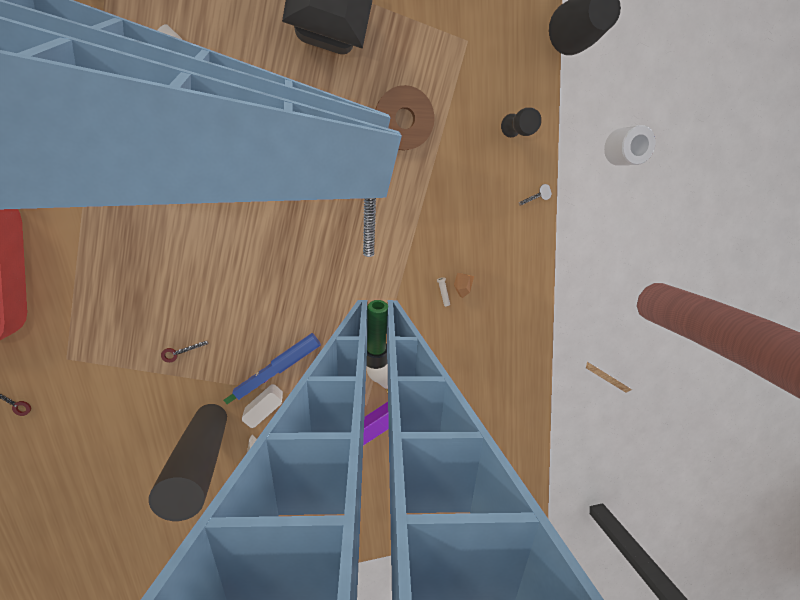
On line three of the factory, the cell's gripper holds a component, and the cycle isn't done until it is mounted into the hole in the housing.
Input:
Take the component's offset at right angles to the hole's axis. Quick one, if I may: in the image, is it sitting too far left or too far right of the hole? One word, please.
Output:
left

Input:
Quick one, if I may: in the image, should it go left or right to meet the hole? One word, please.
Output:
right

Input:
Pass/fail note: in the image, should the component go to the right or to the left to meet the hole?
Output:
To the right

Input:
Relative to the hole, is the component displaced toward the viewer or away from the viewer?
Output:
Toward the viewer
